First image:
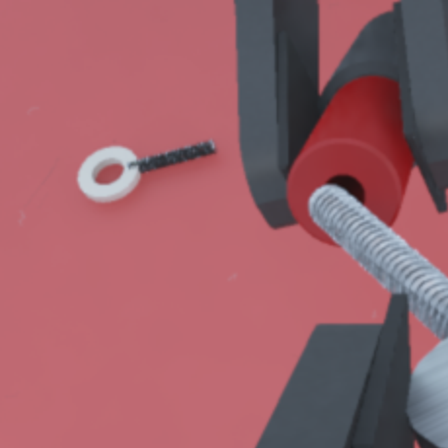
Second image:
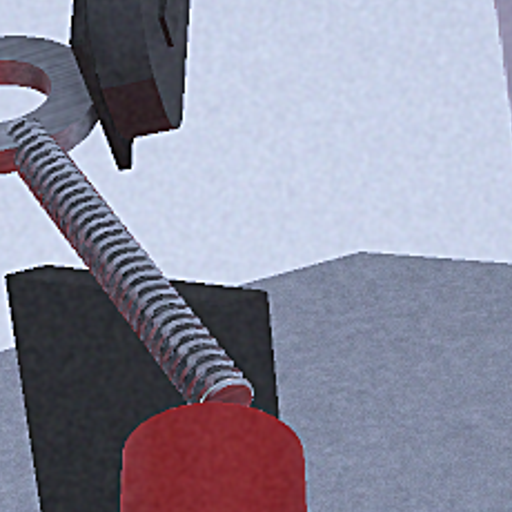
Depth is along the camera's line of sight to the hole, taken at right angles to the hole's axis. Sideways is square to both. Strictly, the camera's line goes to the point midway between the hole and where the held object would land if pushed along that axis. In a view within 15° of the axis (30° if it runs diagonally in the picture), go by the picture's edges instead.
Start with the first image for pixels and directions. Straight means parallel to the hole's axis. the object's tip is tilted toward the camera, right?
no

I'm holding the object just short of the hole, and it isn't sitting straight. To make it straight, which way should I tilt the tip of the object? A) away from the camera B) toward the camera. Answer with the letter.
B

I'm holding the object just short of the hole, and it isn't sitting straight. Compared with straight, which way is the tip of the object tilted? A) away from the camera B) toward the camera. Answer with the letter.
A

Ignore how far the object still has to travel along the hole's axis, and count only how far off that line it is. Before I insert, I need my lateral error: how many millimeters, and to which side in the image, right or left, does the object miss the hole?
1.0 mm, left

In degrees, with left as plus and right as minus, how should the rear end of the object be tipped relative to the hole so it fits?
+26°
